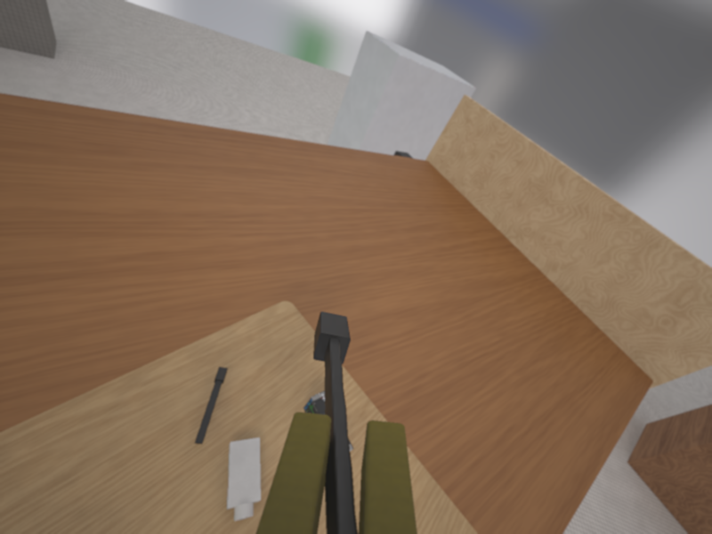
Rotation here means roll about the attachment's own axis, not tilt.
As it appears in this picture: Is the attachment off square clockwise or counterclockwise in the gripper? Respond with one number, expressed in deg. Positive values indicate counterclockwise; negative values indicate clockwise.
-11
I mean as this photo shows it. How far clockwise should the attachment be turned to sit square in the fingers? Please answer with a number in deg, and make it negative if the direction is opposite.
-11
